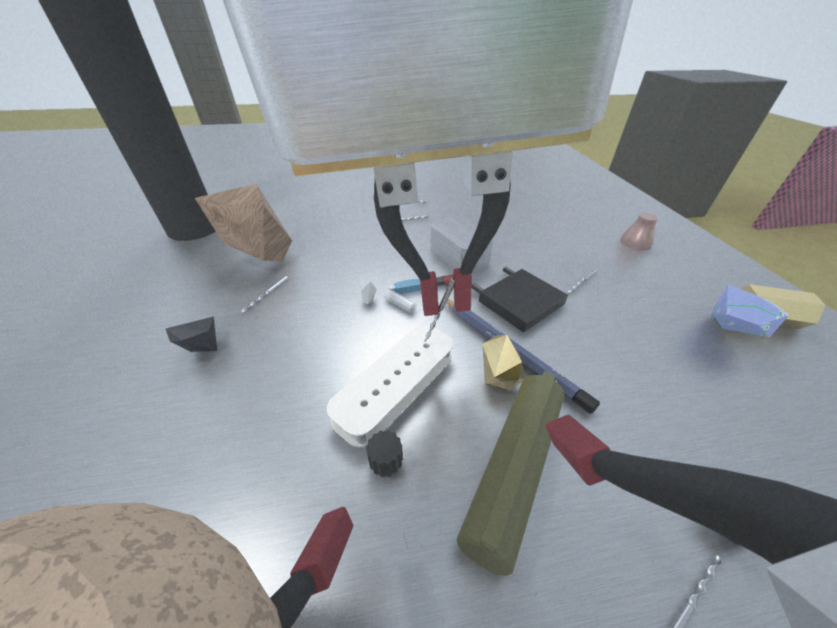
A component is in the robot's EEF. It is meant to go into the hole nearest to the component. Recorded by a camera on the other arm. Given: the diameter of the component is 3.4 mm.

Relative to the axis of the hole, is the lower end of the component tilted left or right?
Left

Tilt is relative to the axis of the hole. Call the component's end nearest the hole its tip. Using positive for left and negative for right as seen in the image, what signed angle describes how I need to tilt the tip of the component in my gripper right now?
-18°

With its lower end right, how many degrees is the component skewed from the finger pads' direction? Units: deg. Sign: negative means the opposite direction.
-23
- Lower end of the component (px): [425, 340]
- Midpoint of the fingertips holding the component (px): [446, 309]
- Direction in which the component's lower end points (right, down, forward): [-0.31, 0.70, 0.64]
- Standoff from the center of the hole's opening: 3.6 mm
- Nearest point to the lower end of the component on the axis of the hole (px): [426, 341]
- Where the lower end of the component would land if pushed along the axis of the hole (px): [425, 344]
